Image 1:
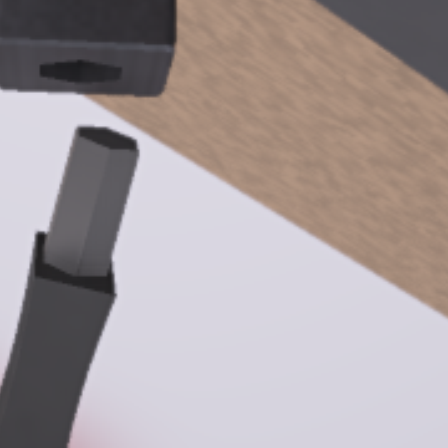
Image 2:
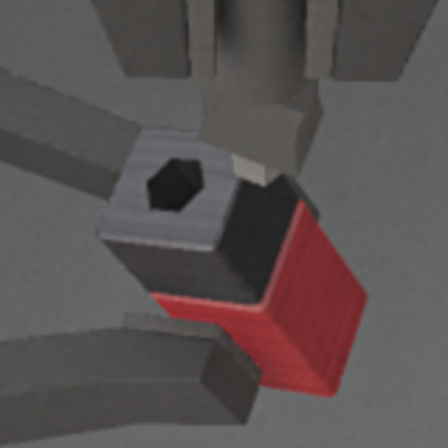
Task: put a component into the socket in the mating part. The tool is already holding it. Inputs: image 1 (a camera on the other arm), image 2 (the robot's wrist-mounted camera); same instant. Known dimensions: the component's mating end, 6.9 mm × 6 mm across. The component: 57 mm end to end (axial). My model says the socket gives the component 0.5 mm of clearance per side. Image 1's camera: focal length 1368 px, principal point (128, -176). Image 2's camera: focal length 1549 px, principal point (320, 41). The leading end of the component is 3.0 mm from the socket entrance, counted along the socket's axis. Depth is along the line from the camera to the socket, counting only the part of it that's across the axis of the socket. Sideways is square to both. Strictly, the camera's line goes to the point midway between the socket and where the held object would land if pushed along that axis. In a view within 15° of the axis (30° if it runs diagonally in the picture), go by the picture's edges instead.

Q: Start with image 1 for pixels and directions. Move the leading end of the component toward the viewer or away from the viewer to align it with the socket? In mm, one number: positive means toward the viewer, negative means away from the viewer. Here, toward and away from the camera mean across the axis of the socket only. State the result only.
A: 11.5
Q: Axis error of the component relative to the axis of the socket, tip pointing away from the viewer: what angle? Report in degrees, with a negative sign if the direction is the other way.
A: -29
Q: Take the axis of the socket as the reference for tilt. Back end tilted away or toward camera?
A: away
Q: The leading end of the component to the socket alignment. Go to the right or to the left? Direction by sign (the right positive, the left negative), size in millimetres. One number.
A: -2.7
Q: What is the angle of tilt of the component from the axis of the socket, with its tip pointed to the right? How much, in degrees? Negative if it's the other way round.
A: 12
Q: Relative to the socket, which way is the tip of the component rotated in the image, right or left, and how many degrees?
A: Right, 12 degrees
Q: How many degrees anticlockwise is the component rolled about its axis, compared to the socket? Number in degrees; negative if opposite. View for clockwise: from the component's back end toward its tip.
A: -5
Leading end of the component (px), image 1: (108, 137)
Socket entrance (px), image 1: (80, 72)
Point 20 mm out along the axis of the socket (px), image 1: (68, 320)
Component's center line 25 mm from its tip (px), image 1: (39, 392)
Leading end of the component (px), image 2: (260, 156)
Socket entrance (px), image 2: (175, 184)
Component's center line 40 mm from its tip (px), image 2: (262, 36)
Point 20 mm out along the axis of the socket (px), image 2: (93, 83)
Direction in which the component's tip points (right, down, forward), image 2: [-0.04, 0.33, 0.94]
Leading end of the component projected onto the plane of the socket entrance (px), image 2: (270, 171)
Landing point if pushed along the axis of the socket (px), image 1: (109, 104)
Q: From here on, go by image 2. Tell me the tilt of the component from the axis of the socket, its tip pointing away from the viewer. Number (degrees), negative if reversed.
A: 30
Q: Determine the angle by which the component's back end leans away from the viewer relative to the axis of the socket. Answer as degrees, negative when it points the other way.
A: -30
